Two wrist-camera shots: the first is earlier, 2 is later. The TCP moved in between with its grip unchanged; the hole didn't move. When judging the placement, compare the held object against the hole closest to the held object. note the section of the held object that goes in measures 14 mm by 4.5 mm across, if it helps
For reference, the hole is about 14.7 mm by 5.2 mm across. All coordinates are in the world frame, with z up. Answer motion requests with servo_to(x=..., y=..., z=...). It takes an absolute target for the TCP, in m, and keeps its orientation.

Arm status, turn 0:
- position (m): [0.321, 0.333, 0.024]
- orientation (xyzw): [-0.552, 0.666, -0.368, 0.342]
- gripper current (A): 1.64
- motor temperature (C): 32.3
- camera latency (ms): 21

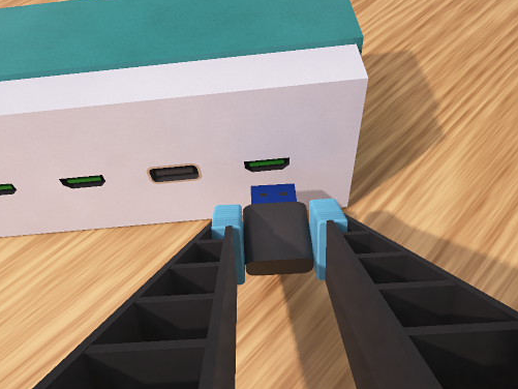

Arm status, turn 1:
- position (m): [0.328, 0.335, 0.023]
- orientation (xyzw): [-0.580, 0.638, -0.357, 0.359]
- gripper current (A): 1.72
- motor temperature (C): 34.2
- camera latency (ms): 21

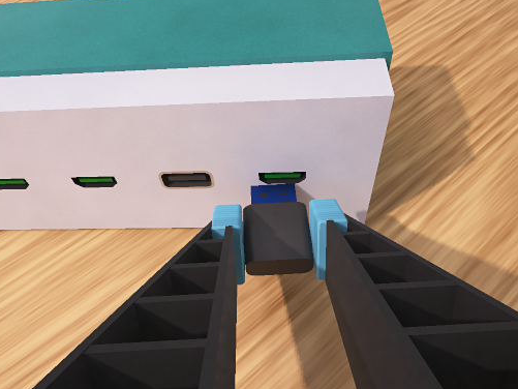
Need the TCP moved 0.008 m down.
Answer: servo_to(x=0.328, y=0.335, z=0.015)

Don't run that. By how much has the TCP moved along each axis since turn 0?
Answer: [0.007, 0.002, -0.001]

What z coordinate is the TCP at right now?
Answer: 0.023
